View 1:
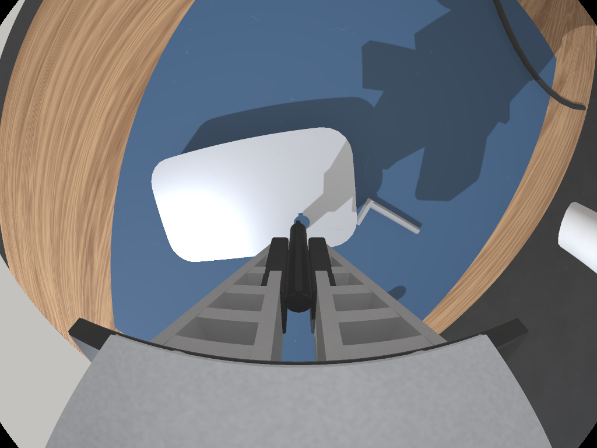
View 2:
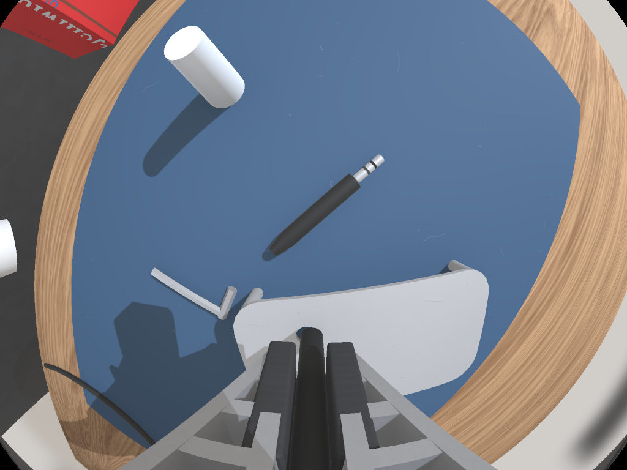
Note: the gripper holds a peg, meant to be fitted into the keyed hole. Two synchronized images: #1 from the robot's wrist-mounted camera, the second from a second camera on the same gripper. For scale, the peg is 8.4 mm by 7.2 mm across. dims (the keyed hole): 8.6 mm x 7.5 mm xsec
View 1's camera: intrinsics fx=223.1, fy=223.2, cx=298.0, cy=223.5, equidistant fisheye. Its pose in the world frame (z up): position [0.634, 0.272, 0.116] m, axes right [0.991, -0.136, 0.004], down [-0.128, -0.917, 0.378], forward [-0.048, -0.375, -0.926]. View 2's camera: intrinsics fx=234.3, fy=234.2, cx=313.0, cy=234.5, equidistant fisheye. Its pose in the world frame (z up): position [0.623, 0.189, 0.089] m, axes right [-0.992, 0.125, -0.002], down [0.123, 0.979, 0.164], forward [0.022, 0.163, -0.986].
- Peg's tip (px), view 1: [298, 230]
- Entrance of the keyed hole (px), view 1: [301, 222]
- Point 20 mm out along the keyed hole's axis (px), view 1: [302, 242]
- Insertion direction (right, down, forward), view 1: [0.00, -0.38, 0.93]
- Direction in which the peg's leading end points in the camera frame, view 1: [0.00, -0.38, 0.93]
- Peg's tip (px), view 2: [311, 336]
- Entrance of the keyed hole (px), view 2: [306, 335]
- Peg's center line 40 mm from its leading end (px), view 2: [310, 445]
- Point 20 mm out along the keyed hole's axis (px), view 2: [304, 375]
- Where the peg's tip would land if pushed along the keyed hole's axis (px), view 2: [311, 330]
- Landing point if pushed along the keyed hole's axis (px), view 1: [298, 227]
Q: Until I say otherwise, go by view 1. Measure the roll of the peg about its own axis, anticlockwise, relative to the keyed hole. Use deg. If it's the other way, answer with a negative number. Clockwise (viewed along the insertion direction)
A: -8
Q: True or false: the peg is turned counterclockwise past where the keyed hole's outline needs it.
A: False
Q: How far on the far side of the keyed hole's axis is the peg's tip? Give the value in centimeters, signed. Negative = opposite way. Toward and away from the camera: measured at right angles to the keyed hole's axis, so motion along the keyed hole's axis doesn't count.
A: +0.2
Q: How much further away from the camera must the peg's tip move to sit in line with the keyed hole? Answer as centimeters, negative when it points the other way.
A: -0.2
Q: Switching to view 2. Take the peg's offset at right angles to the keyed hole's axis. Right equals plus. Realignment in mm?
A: -2 mm
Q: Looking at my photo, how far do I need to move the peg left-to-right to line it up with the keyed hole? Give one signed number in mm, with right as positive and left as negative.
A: -2 mm
